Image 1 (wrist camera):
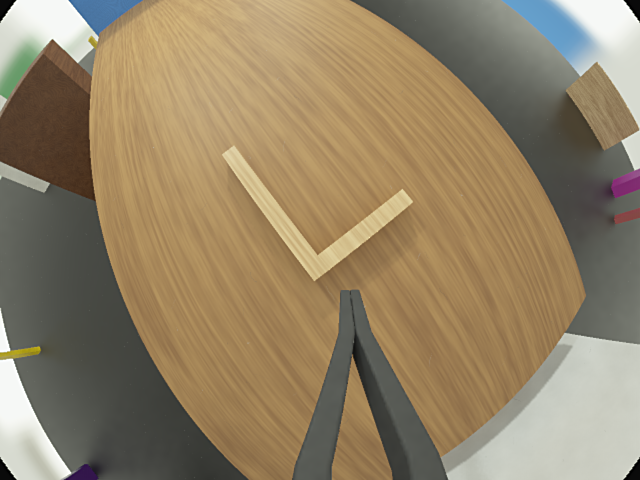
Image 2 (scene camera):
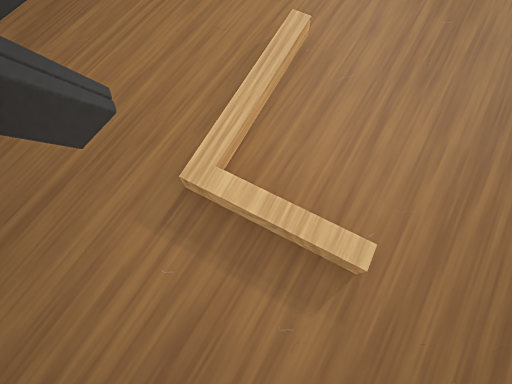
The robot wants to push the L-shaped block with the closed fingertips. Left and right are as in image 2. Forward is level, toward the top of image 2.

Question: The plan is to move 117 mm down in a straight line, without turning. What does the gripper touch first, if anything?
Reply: The table
